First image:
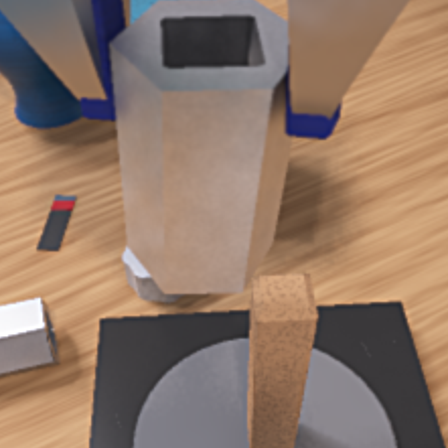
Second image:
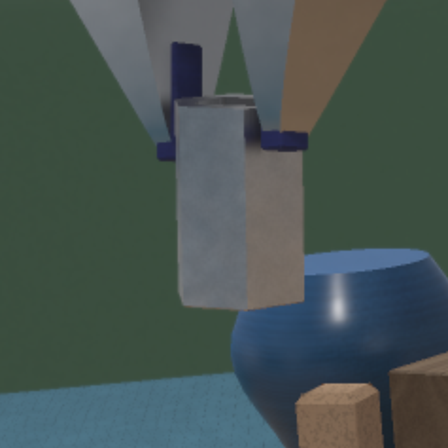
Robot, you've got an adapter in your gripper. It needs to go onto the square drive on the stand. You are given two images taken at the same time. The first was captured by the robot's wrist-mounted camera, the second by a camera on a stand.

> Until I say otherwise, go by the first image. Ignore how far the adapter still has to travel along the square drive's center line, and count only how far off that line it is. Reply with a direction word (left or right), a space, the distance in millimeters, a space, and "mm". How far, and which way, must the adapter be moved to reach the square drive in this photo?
right 16.6 mm

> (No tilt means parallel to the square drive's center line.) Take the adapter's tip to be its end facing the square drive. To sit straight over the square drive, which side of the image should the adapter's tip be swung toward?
Right

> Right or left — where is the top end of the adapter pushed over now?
It is pushed over to the right.

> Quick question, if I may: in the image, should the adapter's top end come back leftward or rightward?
It should come back 5° leftward.

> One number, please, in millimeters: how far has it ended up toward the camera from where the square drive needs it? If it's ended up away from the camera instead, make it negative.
+5.1 mm

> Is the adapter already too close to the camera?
Yes

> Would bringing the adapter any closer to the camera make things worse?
Yes
